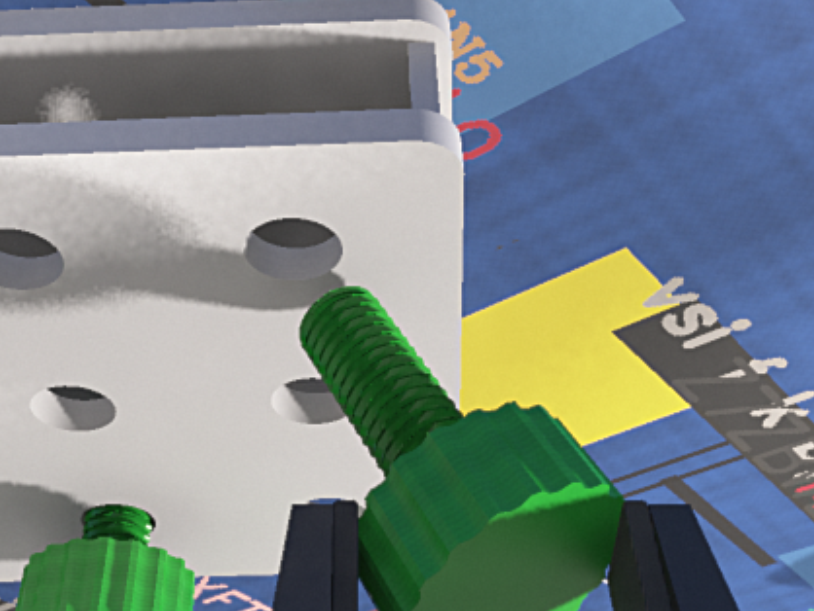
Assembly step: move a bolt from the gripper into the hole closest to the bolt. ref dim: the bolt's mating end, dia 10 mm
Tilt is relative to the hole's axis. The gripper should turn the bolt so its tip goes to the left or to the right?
So the tip goes to the right.
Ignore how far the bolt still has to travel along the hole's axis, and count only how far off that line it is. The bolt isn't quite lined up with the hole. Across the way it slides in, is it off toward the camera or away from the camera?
away
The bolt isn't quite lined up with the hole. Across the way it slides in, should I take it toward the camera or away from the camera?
toward
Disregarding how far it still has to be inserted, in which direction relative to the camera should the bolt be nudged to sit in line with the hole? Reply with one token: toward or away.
toward
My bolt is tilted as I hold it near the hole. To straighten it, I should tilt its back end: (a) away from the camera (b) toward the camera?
a
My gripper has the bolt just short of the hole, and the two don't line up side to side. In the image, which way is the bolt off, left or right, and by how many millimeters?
Right, 5.0 mm
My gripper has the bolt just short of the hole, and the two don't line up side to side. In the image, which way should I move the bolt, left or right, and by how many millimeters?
Left, 5.0 mm
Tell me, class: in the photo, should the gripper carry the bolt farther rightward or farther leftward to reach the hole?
It should carry it farther leftward.
